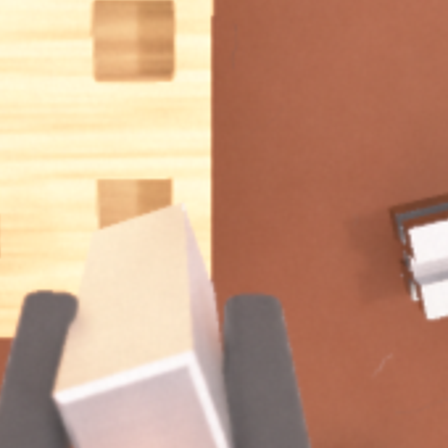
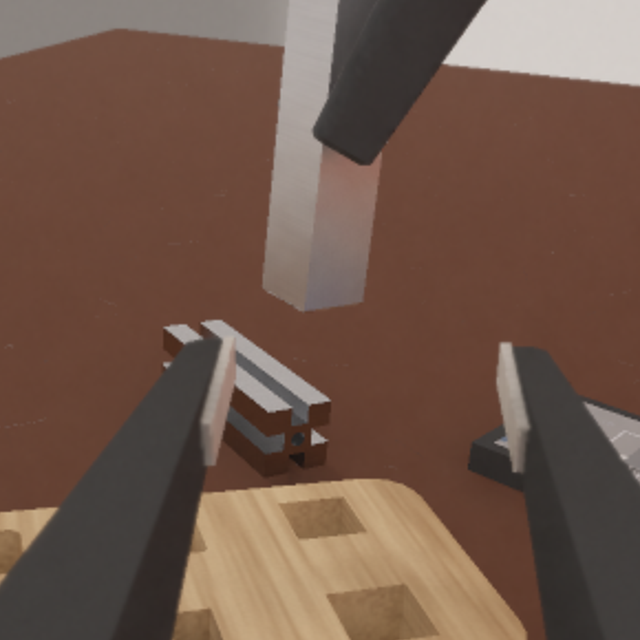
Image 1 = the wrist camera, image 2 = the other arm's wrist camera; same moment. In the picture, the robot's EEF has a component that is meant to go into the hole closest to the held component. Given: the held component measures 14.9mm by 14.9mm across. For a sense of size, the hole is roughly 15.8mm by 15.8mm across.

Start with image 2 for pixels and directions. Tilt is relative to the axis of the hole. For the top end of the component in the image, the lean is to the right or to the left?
right
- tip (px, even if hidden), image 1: (153, 259)
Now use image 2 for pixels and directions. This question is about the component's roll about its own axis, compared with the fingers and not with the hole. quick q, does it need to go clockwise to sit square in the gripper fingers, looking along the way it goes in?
yes
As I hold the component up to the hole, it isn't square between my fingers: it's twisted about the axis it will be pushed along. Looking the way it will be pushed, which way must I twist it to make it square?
Clockwise
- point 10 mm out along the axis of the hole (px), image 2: (325, 477)
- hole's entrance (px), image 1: (135, 216)
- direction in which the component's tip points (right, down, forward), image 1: [0.03, -0.24, 0.97]
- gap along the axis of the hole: 50.6 mm
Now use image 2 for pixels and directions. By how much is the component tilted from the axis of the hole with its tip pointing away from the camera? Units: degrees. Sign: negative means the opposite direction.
0
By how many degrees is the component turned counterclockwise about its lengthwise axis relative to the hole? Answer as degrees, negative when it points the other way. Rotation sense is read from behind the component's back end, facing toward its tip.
19
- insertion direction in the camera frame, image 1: [0.01, -0.22, 0.98]
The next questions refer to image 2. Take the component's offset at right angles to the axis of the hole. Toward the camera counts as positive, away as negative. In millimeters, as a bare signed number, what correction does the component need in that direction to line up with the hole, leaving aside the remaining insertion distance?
1.4
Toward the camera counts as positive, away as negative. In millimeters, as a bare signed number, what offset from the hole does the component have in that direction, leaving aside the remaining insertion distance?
-1.4
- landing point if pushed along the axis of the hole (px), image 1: (152, 190)
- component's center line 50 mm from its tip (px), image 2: (339, 52)
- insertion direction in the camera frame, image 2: [-0.10, 0.93, 0.35]
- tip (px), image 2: (311, 298)
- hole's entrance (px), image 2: (322, 517)
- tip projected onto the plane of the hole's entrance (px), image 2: (294, 512)
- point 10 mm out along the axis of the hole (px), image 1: (134, 228)
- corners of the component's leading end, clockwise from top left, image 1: (99, 233), (180, 206), (207, 284), (127, 309)
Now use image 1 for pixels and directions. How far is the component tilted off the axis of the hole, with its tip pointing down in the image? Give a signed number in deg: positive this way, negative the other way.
-1
